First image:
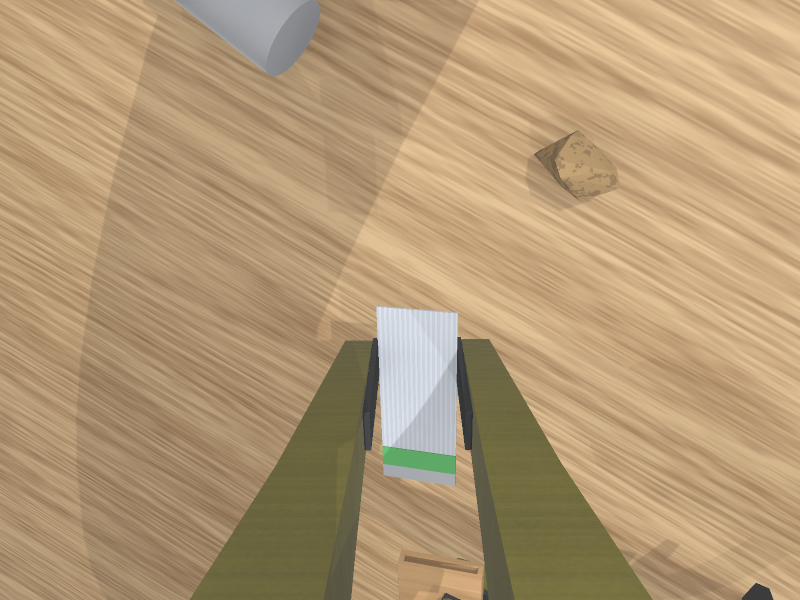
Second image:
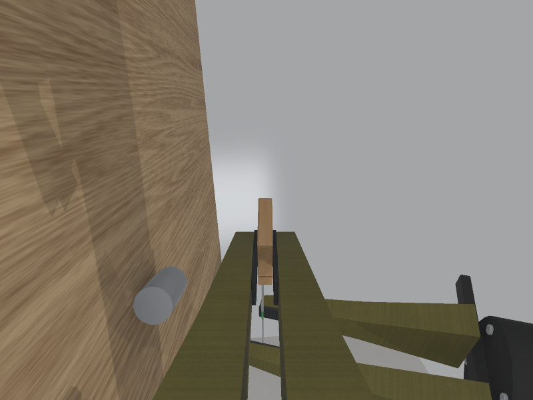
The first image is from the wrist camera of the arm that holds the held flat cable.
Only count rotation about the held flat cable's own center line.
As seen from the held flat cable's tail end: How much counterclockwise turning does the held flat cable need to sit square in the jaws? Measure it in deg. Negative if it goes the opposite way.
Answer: 13
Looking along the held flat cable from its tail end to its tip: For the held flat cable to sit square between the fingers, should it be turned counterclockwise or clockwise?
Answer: counterclockwise
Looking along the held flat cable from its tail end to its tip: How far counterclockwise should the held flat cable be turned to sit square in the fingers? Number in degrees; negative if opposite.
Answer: 13
